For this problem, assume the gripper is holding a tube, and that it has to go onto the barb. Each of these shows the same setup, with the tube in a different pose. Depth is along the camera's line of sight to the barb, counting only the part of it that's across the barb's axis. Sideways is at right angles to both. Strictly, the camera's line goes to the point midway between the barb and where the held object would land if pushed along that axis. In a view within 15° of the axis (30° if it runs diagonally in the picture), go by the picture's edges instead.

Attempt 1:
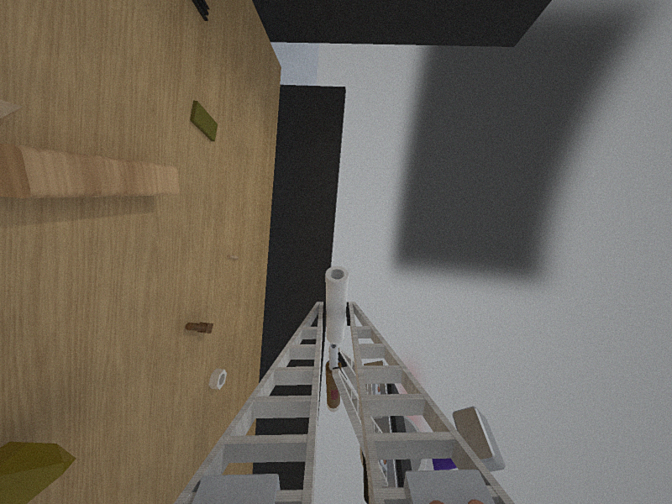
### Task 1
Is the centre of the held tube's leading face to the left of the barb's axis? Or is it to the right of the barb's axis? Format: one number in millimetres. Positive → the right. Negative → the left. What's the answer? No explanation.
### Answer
+1.0
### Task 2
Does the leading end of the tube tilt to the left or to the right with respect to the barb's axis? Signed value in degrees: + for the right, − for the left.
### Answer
-1
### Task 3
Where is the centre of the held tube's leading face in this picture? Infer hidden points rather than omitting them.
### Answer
[335, 336]
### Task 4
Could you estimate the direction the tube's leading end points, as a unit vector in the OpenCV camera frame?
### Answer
[-0.02, 0.76, 0.65]

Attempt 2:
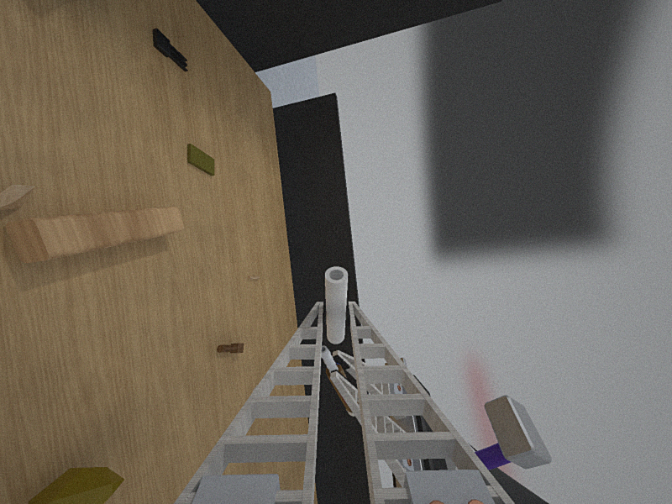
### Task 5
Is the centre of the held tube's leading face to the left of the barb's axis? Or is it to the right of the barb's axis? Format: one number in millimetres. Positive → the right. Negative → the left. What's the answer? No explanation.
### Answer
+10.2
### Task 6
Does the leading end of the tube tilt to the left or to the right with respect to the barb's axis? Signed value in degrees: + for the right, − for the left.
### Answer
-12
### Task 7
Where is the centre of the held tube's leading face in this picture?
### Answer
[335, 335]
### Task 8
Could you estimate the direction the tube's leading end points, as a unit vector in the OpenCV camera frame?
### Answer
[-0.01, 0.75, 0.66]

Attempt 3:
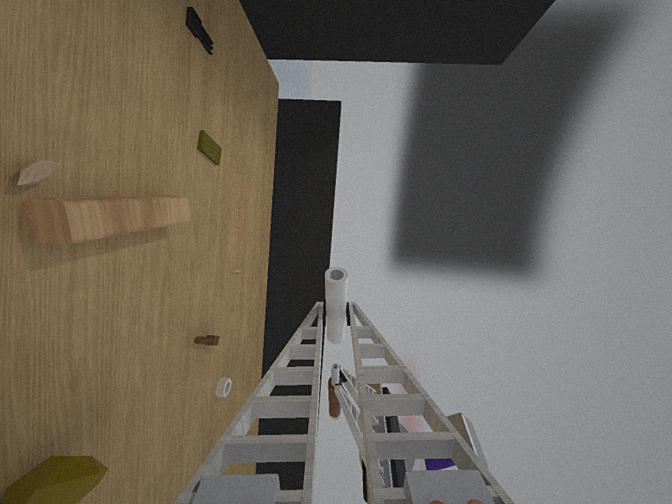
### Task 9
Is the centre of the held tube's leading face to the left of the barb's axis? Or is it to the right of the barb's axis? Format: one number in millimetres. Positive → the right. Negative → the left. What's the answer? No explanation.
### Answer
0.0
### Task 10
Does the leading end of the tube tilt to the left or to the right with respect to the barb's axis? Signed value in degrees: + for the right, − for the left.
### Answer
0
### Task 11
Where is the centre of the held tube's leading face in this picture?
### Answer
[335, 335]
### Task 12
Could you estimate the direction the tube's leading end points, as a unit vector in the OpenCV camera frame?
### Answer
[-0.01, 0.75, 0.66]

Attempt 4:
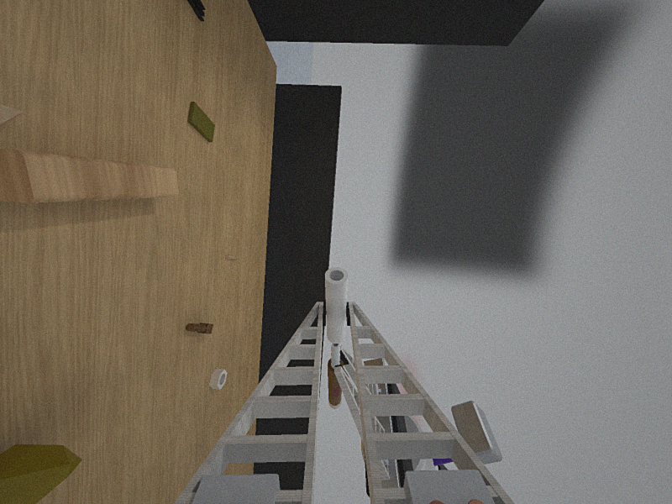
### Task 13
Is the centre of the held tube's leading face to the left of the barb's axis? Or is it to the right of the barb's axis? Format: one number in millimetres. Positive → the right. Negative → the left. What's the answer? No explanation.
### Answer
0.0
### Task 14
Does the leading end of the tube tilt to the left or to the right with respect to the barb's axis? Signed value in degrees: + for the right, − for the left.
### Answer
0
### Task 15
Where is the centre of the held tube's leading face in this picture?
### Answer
[335, 335]
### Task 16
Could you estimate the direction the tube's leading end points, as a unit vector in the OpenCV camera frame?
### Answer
[-0.01, 0.74, 0.67]

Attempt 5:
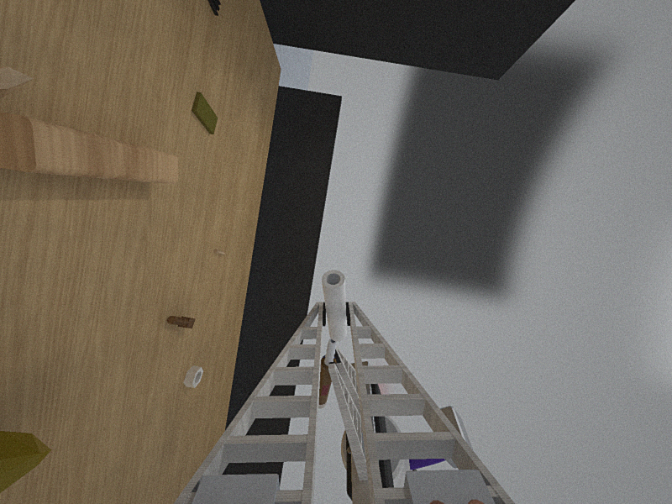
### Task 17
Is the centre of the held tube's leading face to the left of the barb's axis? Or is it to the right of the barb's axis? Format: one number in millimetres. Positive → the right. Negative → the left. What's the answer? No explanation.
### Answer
+2.1
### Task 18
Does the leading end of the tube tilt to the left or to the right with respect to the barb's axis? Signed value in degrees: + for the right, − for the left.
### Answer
+8
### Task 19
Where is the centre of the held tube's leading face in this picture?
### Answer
[338, 333]
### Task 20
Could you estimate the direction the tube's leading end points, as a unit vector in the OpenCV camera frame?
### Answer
[0.05, 0.70, 0.72]

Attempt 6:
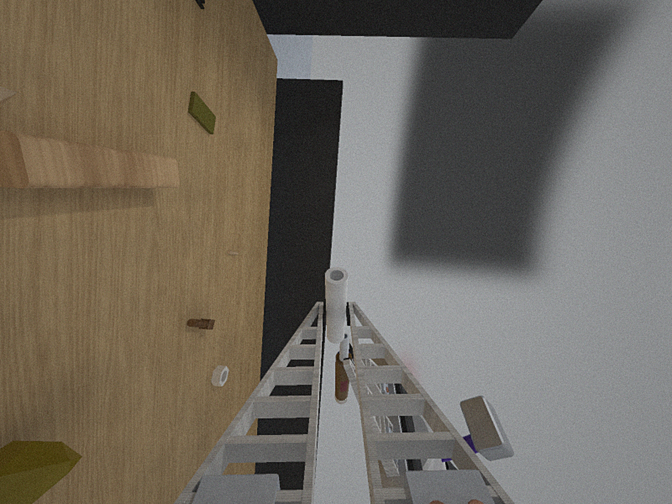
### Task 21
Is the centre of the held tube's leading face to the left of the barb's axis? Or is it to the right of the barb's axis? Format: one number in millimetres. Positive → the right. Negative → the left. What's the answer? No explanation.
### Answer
-5.6
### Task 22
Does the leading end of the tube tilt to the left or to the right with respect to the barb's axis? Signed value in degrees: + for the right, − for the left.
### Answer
0
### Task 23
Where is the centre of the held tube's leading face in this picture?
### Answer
[335, 335]
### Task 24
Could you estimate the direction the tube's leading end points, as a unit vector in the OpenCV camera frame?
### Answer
[-0.01, 0.74, 0.67]
